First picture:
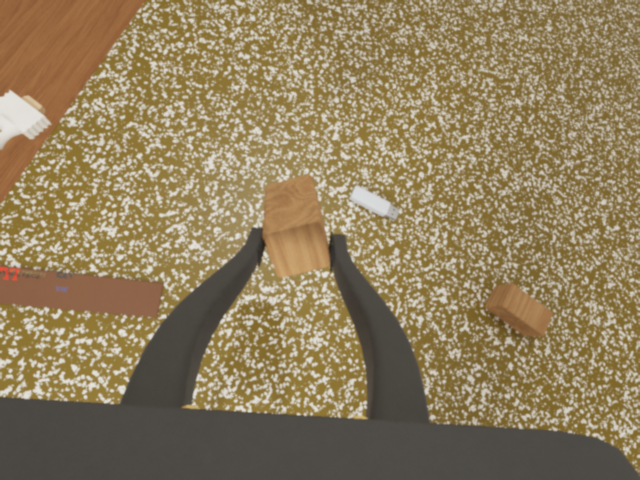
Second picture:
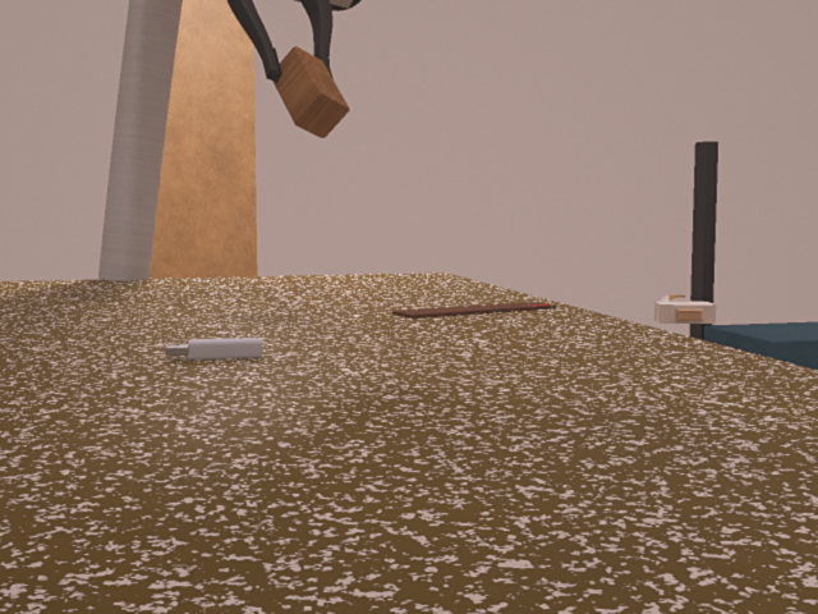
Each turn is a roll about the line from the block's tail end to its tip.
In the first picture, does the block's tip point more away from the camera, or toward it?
Away
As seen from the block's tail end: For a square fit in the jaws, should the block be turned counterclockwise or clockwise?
Clockwise
